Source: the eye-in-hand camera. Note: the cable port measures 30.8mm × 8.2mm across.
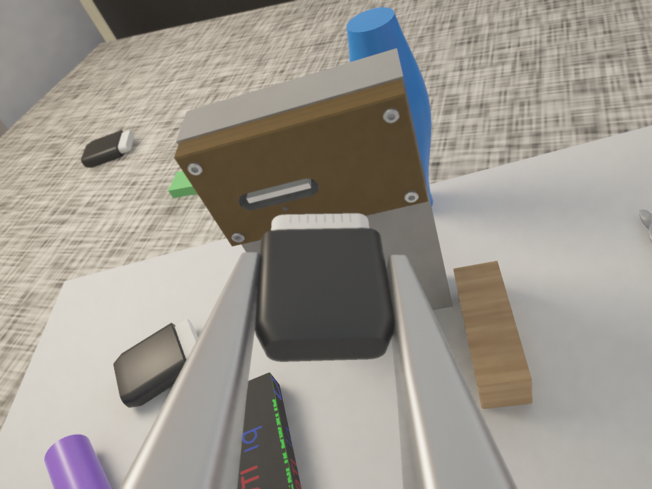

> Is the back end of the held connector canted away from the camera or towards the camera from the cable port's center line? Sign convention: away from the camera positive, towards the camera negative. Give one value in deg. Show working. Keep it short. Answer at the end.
Tip at (320, 222)
30 mm back along its center line: (323, 298)
If it were straight, that would be at (319, 298)
The difference has a component of 0.6 px towards the camera
At about 2.27 px/mm, that's 0.6 / 2.27 = 0.3 mm
Its back end leans asin(0.3 / 30) = 1° that way, so its tip points away from the camera
Answer: -1
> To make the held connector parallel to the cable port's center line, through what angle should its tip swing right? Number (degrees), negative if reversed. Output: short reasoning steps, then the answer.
Tip at (320, 222)
30 mm back along its center line: (323, 298)
If it were straight, that would be at (319, 298)
The difference has a component of 4.1 px right
At about 3.67 px/mm, that's 4.1 / 3.67 = 1.1 mm
Its back end leans asin(1.1 / 30) = 2° that way, so its tip points left
Answer: 2
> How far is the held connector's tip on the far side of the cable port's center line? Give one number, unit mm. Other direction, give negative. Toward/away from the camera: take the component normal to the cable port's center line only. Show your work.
Tip at (320, 222), cable port at (278, 194)
Gap along the axis ≈ 25.6 mm
Pushed straight in, it lands at (320, 172)
Its miss has a component of 24.9 px towards the camera
Scale that way ≈ 2.19 px/mm
Offset = 24.9 / 2.19 = 11.4 mm
Answer: -11.4
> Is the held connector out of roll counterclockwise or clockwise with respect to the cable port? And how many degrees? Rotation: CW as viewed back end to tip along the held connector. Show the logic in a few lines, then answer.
Across its tip, its midline runs from (272, 223) to (367, 221)
Matched to the cable port, that would run from (275, 234) to (366, 210)
So it's rolled about 18° clockwise
Answer: Clockwise, 18 degrees
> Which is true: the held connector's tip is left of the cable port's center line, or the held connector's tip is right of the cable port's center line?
Right
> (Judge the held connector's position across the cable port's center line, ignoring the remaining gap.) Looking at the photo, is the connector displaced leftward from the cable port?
No
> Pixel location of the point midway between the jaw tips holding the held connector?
(324, 264)
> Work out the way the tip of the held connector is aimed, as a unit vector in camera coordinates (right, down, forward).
[-0.04, -0.72, 0.70]
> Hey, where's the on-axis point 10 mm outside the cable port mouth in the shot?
(276, 213)
